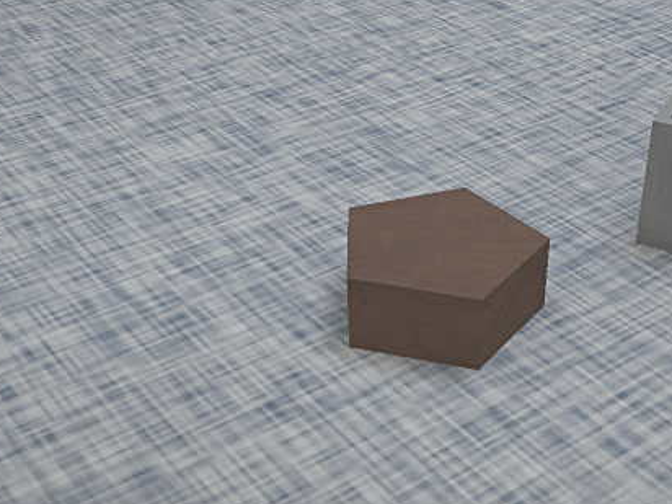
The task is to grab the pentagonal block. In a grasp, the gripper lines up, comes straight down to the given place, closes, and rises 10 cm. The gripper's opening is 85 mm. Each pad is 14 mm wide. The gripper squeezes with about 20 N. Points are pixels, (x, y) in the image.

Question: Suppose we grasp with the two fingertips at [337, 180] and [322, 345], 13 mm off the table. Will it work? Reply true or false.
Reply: false
